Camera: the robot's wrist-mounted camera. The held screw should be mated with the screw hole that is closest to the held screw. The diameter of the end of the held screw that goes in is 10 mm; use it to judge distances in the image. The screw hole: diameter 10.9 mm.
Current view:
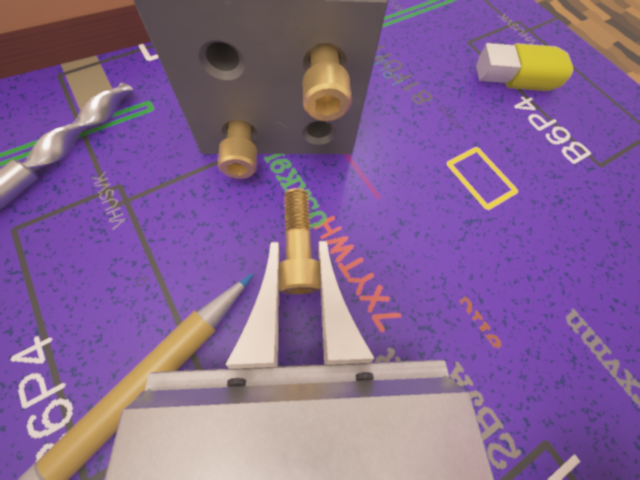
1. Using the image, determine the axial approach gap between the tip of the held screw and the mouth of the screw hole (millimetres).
30 mm
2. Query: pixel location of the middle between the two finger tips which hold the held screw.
(298, 245)
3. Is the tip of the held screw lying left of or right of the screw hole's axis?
Left
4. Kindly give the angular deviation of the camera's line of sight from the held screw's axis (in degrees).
62 deg
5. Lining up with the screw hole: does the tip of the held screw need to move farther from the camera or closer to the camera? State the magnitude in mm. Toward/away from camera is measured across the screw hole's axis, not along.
Closer, 1 mm
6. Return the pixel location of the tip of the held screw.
(296, 193)
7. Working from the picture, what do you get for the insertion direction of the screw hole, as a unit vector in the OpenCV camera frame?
[-0.04, -0.92, 0.39]
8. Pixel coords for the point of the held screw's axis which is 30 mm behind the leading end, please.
(299, 265)
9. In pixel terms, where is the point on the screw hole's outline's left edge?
(306, 133)
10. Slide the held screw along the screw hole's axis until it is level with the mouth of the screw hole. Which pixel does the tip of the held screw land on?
(295, 135)
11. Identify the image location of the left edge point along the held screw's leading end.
(284, 194)
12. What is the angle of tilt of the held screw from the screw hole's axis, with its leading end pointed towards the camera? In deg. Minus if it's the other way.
3
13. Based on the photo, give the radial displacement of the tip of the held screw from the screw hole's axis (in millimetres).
11 mm
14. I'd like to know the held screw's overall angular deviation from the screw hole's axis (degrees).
3 deg
